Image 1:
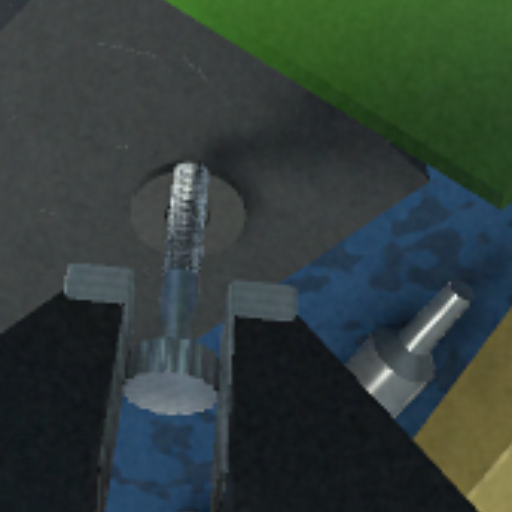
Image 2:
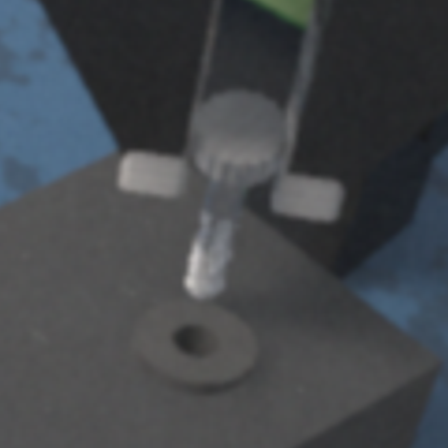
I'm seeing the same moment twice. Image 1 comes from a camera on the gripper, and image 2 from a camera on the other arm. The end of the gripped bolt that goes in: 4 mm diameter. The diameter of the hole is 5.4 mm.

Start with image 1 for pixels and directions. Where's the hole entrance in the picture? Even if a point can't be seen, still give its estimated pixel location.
[187, 216]

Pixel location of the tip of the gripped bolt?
[191, 171]

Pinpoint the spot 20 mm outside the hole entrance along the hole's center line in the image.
[183, 339]

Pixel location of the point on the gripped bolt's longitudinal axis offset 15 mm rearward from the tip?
[180, 284]

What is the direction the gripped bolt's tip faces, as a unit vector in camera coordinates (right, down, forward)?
[0.08, -0.80, 0.60]

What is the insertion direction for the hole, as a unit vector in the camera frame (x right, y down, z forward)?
[0.02, -0.63, 0.78]

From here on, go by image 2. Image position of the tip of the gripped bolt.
[204, 284]

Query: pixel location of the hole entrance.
[196, 340]

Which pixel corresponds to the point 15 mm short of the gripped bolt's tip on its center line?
[224, 202]

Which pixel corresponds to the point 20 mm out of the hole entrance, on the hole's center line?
[235, 198]

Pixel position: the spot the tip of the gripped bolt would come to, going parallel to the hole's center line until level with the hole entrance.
[201, 294]

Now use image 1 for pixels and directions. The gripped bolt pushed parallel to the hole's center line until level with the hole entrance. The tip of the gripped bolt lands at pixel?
[192, 163]

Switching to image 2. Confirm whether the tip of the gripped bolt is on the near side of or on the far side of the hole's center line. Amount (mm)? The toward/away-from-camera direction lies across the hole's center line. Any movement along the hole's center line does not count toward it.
7.9 mm to the far side

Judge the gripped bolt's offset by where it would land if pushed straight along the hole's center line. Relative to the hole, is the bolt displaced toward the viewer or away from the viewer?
Away from the viewer

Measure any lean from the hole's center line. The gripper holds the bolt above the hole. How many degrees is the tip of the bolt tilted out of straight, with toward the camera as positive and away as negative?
-15°

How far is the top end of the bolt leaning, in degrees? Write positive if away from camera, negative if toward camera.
-15°

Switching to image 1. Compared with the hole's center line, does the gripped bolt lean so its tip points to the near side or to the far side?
Near side

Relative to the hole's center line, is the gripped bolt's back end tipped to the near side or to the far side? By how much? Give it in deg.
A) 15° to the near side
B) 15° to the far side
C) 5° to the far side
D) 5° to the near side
B
